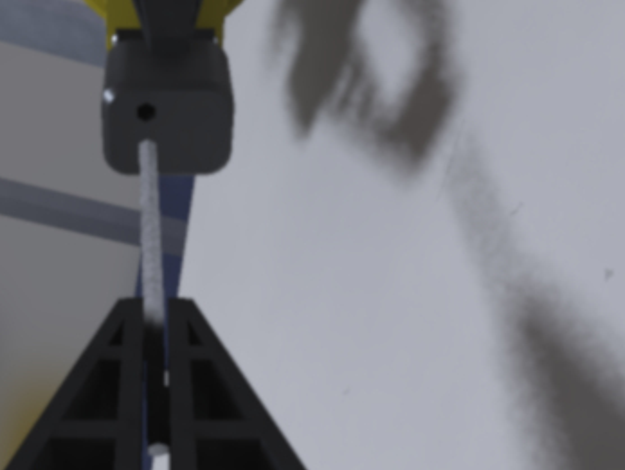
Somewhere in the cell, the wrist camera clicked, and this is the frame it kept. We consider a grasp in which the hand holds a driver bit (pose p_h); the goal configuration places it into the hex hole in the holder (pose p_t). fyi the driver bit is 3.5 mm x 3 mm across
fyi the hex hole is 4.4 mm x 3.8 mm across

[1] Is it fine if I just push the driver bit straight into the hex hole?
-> No. Swing the driver bit's tail end 4 degrees toward the viewer, pivoting on its tip. Move the driver bit 0.6 mm toward the viewer. Then push it straight in.
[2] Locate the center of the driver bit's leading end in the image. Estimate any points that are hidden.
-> (147, 146)
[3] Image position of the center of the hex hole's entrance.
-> (146, 112)
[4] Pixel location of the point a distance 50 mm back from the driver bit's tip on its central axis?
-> (154, 347)
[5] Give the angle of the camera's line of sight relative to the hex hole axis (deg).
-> 28 degrees
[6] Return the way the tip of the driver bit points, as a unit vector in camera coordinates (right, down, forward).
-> [-0.02, -0.72, 0.69]
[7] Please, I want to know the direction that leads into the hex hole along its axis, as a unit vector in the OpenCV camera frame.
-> [0.01, -0.67, 0.75]
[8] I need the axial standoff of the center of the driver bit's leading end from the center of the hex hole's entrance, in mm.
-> 12.0 mm
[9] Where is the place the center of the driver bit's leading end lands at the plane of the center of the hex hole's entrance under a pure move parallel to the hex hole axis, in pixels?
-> (148, 115)
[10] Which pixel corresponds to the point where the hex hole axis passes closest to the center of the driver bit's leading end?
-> (145, 143)
